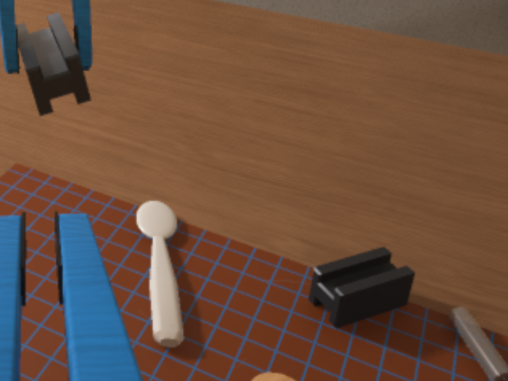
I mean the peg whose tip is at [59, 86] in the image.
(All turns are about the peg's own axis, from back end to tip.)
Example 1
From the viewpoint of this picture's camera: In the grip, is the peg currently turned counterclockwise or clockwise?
counterclockwise
